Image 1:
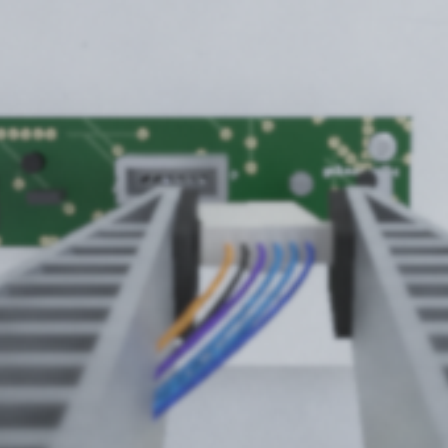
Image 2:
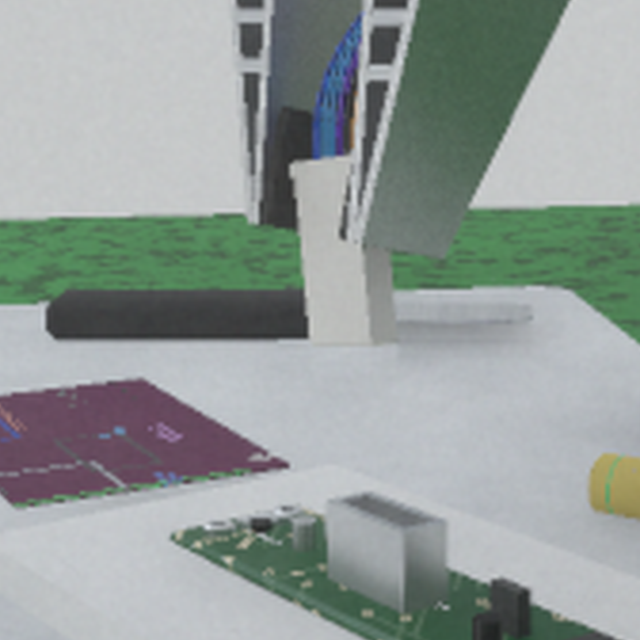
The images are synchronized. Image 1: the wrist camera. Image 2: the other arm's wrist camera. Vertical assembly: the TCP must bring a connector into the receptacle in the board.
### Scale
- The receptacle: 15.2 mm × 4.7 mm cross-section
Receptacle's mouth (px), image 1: [171, 181]

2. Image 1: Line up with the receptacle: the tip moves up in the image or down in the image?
Up
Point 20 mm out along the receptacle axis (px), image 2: [383, 366]

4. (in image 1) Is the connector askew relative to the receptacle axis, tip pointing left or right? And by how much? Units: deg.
8° left

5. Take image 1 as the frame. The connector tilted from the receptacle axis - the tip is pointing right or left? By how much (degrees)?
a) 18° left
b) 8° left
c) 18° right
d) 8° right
b
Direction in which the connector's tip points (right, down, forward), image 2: [0.09, 0.99, 0.14]
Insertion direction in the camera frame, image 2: [0.02, 0.96, 0.27]
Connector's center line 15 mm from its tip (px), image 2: [343, 236]
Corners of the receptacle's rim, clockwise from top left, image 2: [339, 501], [366, 494], [433, 520], [405, 527]
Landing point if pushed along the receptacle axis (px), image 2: [355, 486]
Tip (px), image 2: [353, 344]
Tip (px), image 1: [241, 218]
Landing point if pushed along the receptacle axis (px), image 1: [244, 203]
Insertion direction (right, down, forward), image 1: [0.00, -0.11, 0.99]

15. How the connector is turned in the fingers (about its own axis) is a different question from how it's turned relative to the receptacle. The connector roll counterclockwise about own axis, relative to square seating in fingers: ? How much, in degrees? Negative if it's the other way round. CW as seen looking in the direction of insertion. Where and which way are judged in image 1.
0
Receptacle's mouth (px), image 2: [385, 510]
